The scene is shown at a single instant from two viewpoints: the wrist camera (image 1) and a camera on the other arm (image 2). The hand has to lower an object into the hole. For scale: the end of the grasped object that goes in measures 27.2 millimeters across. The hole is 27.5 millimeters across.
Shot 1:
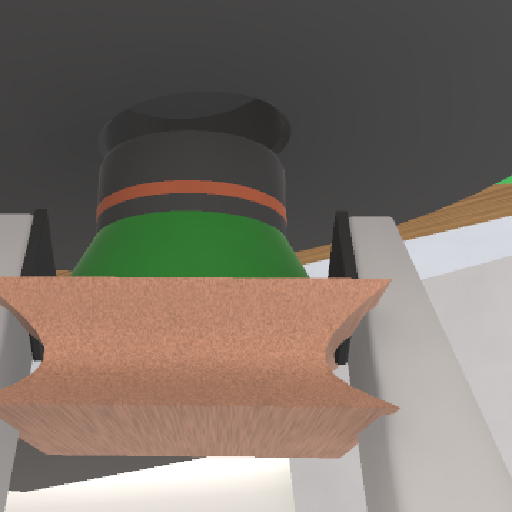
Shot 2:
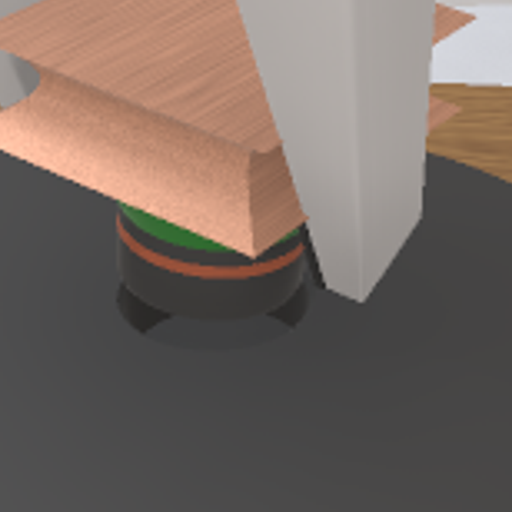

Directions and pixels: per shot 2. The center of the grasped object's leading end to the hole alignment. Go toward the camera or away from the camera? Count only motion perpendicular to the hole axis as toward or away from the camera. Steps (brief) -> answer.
Shot 2: leading end at (209, 271), hole at (216, 294)
Shot 1: leading end at (192, 167), hole at (194, 141)
Let g be the gap along the axis, d the offset away from shot 2's camera, and s the offset to the right in shot 2
s ≈ -0.9 mm
In shot 2 it looks 3.3 mm out along the axis: 0.84 g + 0.54 d = 3.3
In shot 1 it looks -0.7 mm across the axis (right is positive): 0.58 d - 0.82 s = -0.7
Solving: g = 5.5 mm, d = -2.5 mm
Answer: away

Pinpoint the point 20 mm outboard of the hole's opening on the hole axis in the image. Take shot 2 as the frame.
(211, 175)

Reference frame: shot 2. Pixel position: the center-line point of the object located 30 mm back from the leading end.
(224, 83)

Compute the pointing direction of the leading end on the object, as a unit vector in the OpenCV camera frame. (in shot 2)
[-0.10, 0.81, 0.58]

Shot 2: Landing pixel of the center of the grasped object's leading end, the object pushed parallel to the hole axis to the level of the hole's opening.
(210, 303)

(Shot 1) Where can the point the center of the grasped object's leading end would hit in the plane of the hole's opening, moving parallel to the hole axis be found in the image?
(189, 133)
